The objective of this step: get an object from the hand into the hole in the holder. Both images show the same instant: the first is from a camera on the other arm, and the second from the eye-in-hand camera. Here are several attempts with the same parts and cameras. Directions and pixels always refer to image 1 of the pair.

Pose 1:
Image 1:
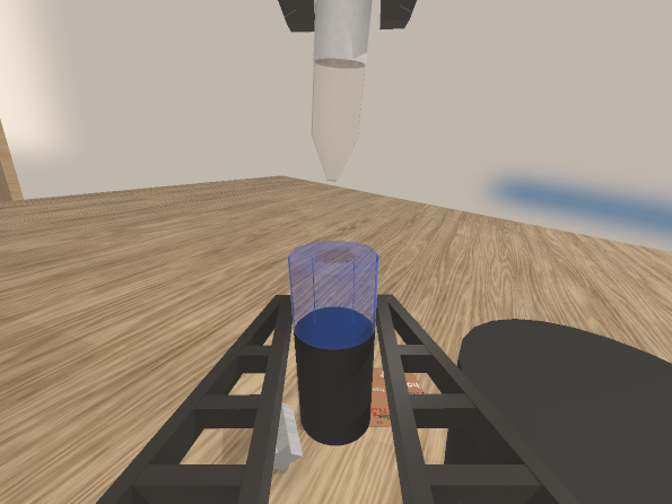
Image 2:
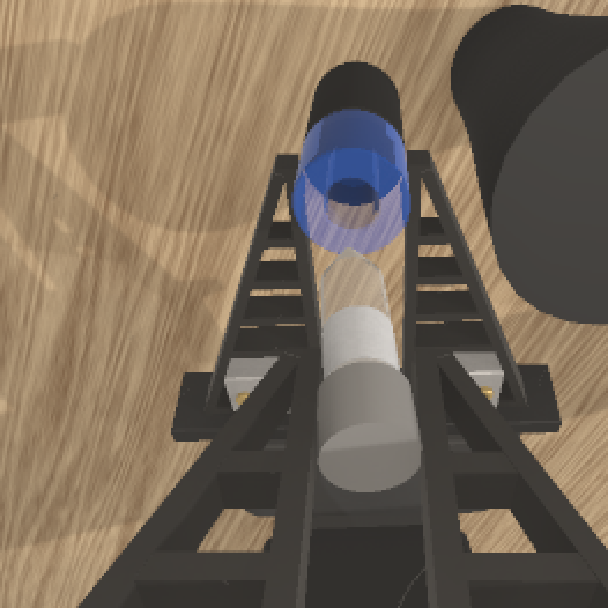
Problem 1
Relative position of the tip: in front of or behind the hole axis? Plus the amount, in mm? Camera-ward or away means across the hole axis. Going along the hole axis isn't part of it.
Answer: 0 mm

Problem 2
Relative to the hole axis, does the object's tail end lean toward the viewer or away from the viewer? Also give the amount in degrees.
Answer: Toward, 1°
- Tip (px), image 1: (332, 180)
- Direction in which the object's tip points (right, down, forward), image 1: [-0.06, 0.89, 0.45]

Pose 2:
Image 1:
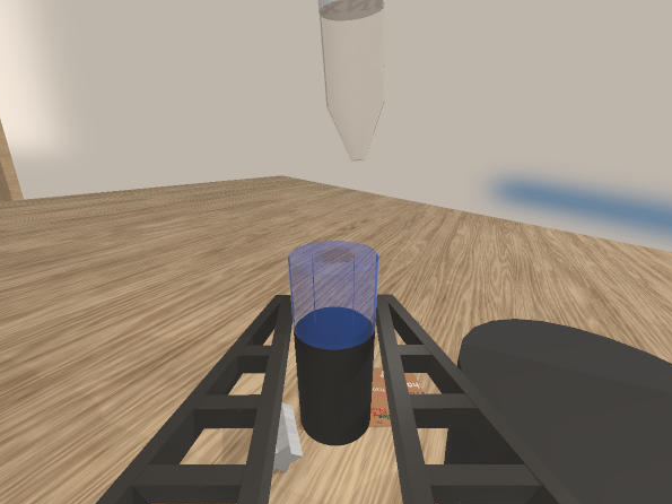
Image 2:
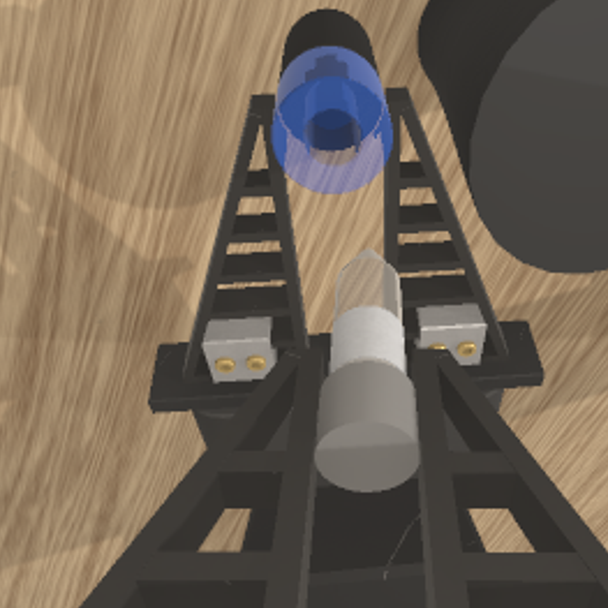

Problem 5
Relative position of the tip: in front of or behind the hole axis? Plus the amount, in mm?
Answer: In front, 11 mm
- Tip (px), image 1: (358, 160)
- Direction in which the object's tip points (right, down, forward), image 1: [0.08, 0.90, 0.43]
